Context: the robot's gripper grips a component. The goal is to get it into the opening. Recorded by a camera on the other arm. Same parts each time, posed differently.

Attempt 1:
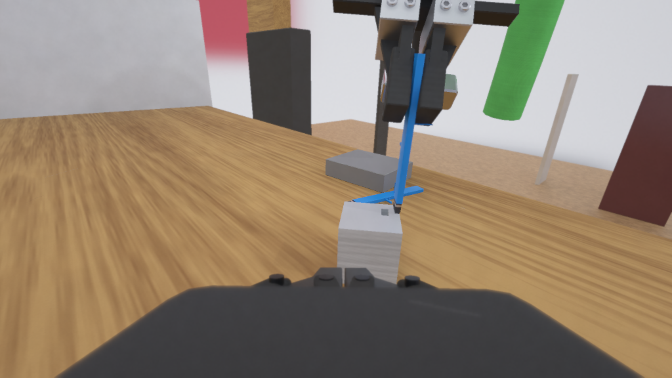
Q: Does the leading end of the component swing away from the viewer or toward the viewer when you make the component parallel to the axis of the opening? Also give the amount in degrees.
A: 2° toward
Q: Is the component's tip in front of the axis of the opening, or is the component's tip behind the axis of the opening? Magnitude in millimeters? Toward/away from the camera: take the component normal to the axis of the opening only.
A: 2.2 mm behind
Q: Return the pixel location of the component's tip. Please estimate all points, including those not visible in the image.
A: (396, 211)
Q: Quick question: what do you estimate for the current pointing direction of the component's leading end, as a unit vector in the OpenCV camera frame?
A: [-0.04, 0.91, 0.42]

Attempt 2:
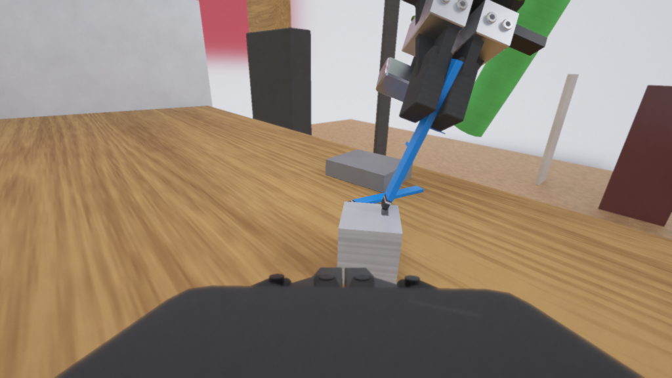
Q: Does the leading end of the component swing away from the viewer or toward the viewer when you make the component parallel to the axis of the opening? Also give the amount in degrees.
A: 0°
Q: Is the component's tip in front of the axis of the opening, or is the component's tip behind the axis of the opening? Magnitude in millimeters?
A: 1.3 mm behind
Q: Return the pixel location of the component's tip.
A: (383, 207)
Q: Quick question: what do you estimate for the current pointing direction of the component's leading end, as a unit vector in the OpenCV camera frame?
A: [-0.34, 0.84, 0.42]
